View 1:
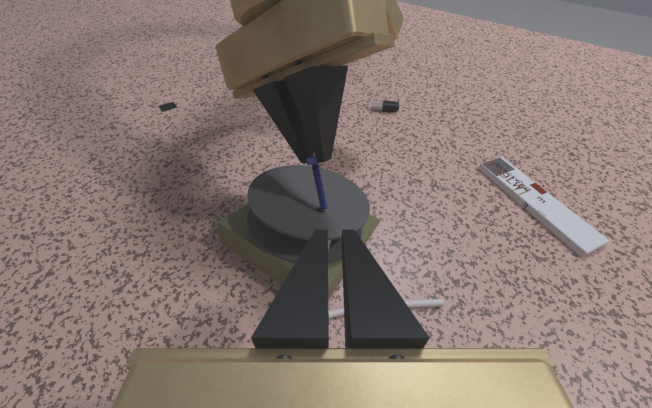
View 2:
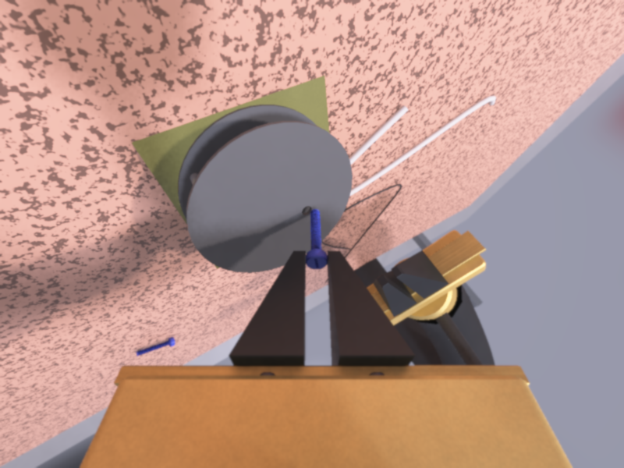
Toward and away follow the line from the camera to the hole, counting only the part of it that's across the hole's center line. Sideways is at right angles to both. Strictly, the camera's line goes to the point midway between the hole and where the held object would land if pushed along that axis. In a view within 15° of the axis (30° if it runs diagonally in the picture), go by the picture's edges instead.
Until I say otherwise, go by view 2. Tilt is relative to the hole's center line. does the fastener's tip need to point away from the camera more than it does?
no
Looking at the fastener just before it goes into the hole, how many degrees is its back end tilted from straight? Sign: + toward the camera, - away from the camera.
+16°
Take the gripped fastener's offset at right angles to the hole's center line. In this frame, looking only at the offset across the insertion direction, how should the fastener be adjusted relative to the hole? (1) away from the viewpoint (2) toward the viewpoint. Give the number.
2
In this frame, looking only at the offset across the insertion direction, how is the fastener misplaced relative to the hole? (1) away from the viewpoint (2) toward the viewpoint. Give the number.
1
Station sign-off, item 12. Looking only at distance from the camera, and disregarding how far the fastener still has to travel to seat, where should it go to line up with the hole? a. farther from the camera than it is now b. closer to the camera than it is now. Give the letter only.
b
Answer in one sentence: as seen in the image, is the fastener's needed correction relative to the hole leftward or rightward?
Its needed correction is leftward.
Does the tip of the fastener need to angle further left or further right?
Further left
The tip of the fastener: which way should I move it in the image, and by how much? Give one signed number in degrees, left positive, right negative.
24°
